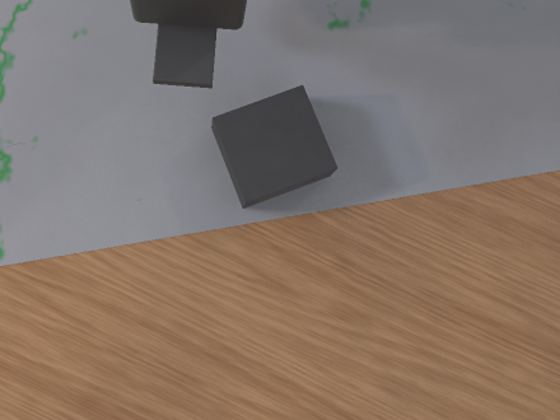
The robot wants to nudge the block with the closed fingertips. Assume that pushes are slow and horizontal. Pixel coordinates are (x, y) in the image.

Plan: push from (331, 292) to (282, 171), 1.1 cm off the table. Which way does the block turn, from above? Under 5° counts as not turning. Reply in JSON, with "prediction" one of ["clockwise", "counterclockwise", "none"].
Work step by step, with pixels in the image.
In the image, it goes mostly up.
The center of mass is at (272, 147).
The push's line passes through the center of mass.
Pushing up, through the center of mass, slides it with almost no turn.
Answer: {"prediction": "none"}
